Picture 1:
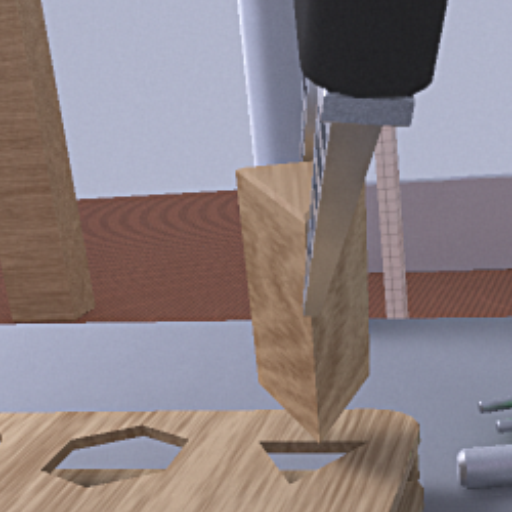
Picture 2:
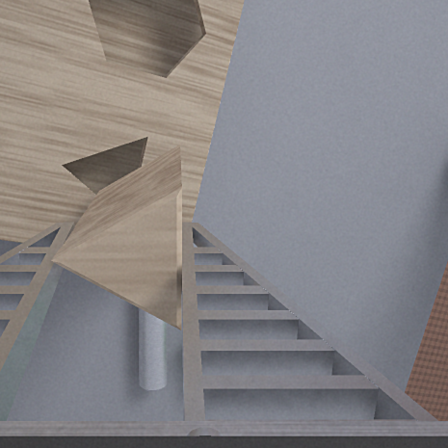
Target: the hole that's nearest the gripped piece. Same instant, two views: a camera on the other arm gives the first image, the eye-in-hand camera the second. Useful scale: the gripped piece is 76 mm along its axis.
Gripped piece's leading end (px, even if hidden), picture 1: [316, 402]
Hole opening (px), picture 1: [305, 455]
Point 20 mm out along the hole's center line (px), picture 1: [299, 392]
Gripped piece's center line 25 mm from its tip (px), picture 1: [311, 336]
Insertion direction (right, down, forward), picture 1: [0.13, 0.91, 0.40]
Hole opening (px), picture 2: [113, 175]
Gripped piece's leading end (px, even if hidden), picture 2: [153, 189]
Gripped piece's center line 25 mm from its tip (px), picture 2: [149, 206]
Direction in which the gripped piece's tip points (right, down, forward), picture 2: [0.00, -0.19, 0.98]
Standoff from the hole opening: 12 mm
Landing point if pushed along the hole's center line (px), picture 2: [144, 184]
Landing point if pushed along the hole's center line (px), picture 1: [319, 437]

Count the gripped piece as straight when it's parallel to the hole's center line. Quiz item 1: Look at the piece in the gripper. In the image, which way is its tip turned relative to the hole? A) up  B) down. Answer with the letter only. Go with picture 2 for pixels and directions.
A

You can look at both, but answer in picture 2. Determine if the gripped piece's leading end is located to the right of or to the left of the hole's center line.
Right

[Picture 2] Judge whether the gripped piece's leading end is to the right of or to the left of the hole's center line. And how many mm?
12 mm right

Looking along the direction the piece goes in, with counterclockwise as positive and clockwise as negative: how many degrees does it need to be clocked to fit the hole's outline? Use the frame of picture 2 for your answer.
-14°

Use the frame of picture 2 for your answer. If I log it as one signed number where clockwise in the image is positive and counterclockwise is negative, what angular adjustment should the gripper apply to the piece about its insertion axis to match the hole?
14°

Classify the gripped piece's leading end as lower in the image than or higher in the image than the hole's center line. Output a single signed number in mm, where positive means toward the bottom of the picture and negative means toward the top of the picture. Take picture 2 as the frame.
4

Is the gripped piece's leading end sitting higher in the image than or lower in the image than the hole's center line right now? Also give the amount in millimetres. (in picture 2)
4 mm lower

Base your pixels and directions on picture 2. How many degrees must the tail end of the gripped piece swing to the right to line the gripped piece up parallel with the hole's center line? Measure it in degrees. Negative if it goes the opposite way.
19
